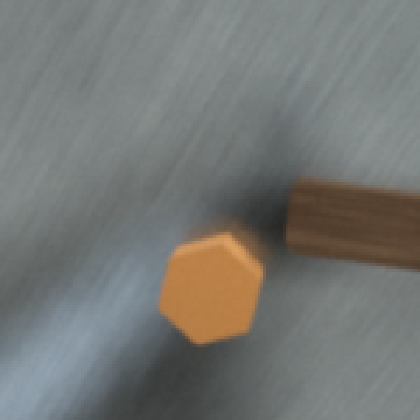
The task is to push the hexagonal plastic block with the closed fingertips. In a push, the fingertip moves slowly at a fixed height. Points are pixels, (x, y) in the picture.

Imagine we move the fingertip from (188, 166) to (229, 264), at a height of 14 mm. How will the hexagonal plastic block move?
It slides, and turns clockwise by about 20° (seen from above).
